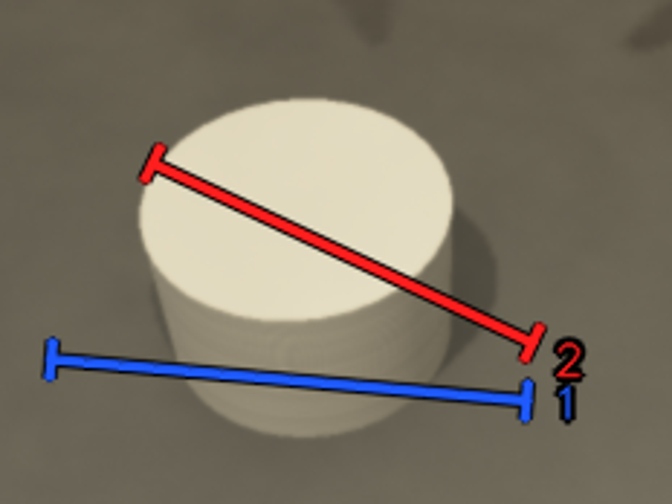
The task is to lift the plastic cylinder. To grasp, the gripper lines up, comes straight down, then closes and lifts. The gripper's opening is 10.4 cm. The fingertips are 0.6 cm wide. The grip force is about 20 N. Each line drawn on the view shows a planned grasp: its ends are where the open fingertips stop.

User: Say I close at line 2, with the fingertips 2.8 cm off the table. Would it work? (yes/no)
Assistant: yes
